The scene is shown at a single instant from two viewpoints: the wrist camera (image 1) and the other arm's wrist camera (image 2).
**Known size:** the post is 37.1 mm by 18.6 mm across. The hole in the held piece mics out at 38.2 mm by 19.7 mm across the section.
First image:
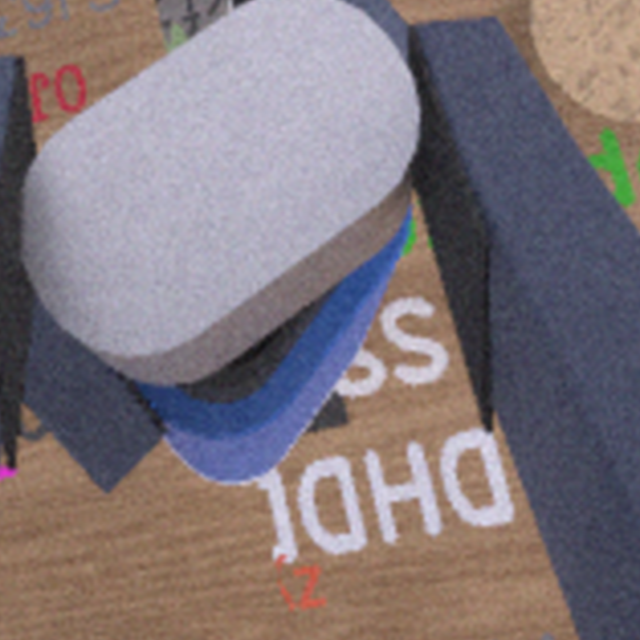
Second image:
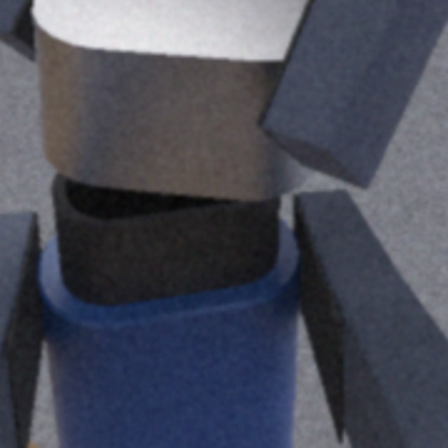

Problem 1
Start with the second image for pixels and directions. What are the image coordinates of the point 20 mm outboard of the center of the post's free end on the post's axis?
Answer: (162, 71)

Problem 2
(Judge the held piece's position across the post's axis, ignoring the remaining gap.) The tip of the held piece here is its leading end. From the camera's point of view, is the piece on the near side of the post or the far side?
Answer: The near side.

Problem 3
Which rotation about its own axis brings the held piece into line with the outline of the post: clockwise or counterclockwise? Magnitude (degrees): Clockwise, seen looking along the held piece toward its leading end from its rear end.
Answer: 16 degrees counterclockwise

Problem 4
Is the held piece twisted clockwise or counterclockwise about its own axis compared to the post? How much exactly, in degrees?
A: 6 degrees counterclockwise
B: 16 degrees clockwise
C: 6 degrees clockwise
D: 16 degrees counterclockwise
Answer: B

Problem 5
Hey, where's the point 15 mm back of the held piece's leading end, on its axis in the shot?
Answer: (181, 60)

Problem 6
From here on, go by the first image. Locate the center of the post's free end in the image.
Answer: (264, 231)

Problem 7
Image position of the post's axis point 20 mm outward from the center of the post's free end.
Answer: (264, 192)

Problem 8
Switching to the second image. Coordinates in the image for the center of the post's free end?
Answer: (166, 177)

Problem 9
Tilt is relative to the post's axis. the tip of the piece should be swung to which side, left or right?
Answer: right

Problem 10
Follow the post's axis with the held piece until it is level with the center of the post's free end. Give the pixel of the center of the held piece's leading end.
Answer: (179, 184)

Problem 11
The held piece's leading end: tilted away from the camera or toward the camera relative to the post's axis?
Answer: Away

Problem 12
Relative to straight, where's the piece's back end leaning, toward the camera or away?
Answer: It's leaning toward the camera.

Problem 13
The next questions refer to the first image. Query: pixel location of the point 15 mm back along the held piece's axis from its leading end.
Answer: (226, 183)

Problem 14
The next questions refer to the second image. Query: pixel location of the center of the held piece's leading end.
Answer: (178, 141)

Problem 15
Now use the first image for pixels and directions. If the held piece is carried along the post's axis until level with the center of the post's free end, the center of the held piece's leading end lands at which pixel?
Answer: (239, 230)

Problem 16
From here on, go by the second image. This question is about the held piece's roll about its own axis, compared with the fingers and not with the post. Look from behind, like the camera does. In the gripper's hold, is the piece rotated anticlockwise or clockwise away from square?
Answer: It's rotated anticlockwise by 29 degrees.

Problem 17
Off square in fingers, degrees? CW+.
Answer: -29°

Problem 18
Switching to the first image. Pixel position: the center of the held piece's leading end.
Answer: (239, 214)

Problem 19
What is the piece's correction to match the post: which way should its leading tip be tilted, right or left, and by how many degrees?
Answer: Left, 4 degrees

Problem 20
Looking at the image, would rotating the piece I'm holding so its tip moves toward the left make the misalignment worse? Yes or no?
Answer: No
